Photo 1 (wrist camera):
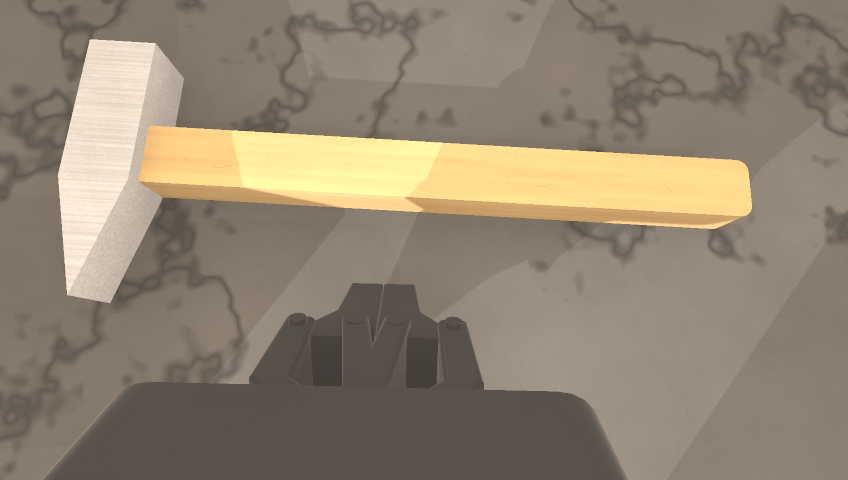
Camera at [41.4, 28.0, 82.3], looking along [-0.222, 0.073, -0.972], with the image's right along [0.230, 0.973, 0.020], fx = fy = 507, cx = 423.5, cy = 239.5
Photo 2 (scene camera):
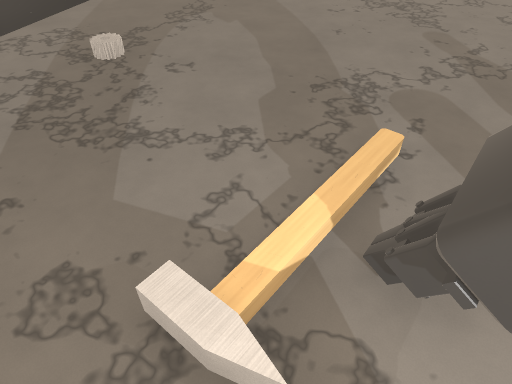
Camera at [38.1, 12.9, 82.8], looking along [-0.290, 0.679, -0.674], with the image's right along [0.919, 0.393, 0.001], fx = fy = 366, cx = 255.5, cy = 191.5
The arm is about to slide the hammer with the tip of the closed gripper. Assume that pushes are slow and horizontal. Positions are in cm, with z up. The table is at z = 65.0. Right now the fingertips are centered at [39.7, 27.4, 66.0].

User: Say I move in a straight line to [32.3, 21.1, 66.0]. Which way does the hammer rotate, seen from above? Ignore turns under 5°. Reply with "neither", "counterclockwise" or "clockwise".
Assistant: counterclockwise

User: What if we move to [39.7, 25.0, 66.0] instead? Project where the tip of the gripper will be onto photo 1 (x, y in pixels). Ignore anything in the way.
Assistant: [308, 331]
